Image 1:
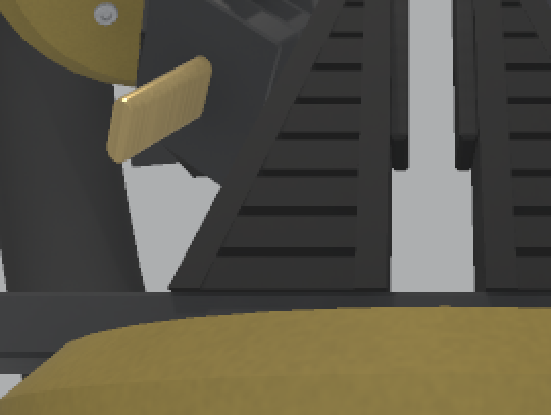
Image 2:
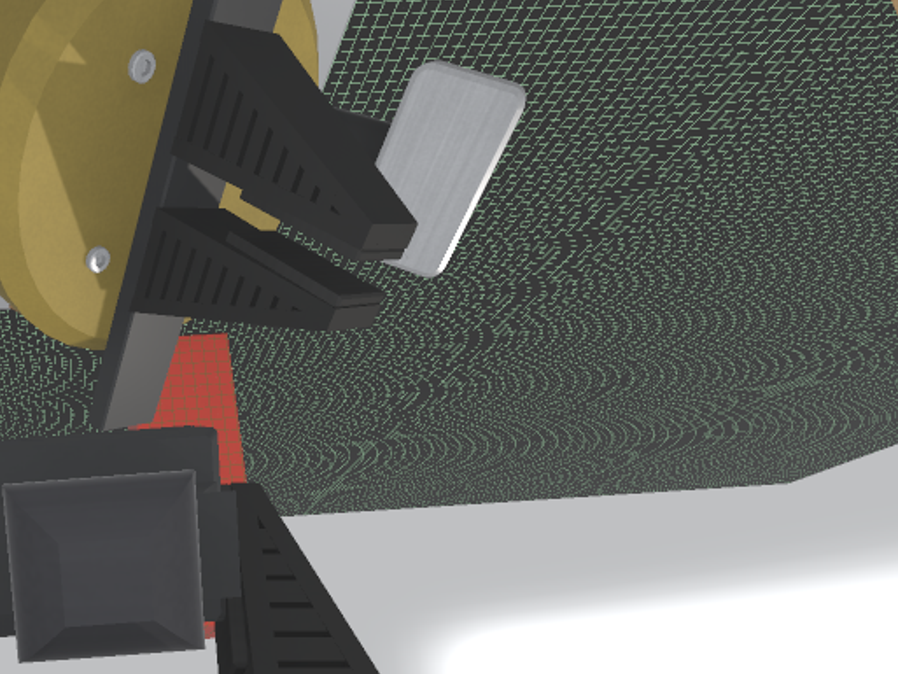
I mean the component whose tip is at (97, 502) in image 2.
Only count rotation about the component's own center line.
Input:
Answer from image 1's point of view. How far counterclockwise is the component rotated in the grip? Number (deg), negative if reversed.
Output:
-4
